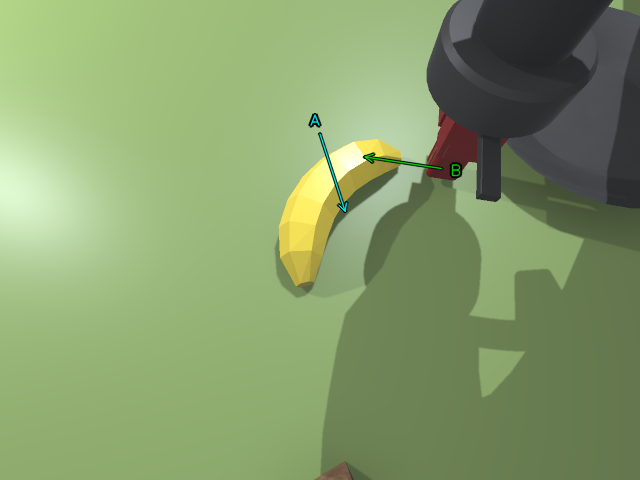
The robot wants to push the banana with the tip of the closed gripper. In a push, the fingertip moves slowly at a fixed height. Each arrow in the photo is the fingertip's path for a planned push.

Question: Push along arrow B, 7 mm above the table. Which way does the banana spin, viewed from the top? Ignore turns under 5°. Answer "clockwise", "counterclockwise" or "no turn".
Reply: counterclockwise

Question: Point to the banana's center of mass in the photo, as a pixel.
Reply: [330, 195]
